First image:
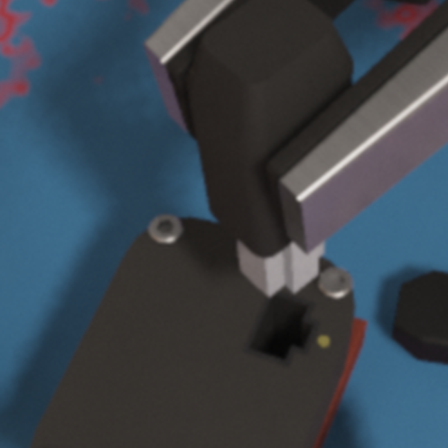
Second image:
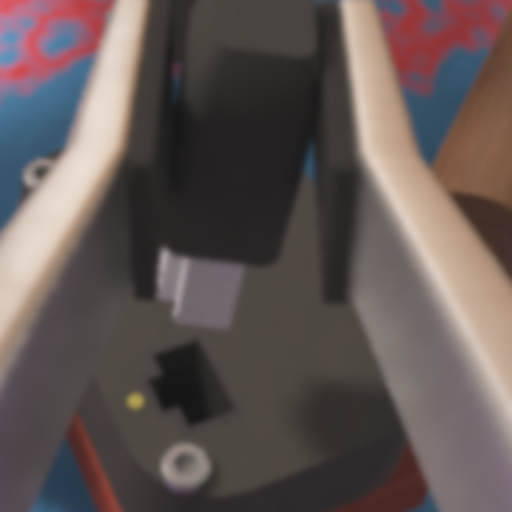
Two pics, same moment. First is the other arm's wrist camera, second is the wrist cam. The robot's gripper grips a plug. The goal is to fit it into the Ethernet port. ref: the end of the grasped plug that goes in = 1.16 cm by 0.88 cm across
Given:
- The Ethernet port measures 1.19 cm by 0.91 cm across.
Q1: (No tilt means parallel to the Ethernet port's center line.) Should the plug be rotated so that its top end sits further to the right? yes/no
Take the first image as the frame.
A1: yes
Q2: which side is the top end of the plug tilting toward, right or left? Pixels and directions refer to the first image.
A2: left
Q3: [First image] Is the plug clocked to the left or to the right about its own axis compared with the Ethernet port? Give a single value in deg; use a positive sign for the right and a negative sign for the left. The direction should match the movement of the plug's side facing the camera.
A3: -28
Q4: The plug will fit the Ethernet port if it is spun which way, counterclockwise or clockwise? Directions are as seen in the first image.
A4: counterclockwise
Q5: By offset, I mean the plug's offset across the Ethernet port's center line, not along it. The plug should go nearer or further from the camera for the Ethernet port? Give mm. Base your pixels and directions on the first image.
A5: Further, 1 mm.
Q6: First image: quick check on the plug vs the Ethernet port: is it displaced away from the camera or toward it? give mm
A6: toward the camera, 1 mm
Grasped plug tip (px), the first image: (282, 262)
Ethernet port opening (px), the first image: (279, 327)
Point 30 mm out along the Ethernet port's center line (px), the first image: (280, 222)
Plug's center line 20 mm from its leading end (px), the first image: (276, 178)
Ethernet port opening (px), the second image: (193, 382)
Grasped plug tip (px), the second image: (203, 289)
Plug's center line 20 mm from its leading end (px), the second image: (227, 178)
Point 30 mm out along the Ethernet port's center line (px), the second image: (217, 243)
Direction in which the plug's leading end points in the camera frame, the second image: [-0.14, 0.73, 0.67]
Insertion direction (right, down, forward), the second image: [-0.10, 0.71, 0.70]
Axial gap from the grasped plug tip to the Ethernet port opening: 0.021 m
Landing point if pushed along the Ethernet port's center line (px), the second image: (187, 380)
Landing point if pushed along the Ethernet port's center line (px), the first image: (281, 330)
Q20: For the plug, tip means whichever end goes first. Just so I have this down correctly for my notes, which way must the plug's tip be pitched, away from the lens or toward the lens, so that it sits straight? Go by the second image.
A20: Away
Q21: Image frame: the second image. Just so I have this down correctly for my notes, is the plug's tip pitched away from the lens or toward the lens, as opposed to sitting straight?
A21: Toward
